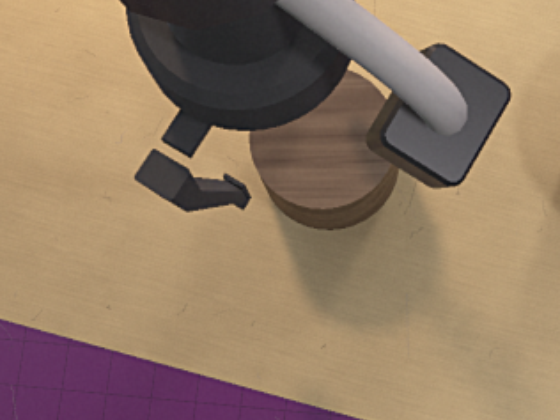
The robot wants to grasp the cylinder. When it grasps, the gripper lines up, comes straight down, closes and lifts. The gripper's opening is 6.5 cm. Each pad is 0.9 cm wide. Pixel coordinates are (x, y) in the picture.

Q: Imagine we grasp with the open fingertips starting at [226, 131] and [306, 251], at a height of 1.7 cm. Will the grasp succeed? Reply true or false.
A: false
